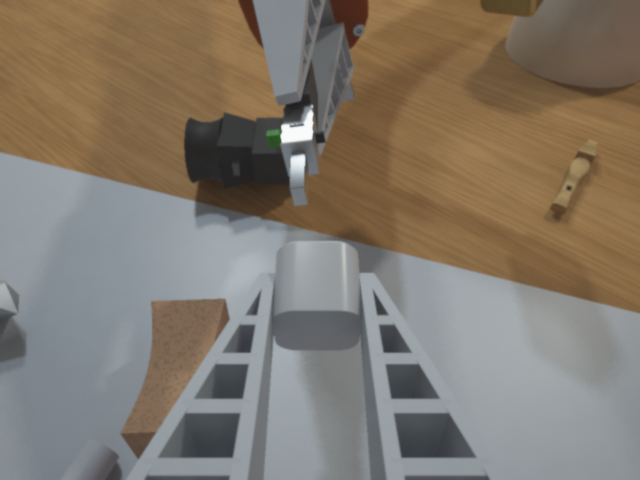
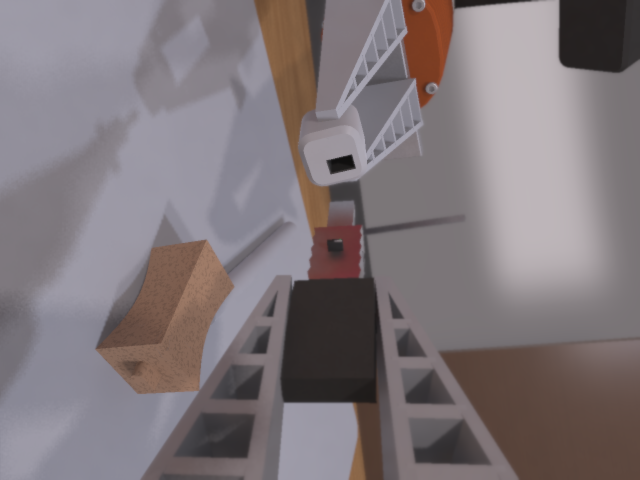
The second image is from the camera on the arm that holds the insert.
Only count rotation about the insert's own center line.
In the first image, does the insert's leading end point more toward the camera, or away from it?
toward

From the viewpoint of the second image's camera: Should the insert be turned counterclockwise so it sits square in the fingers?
no

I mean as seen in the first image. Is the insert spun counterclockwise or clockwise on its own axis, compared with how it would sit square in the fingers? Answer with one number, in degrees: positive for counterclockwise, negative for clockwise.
-7
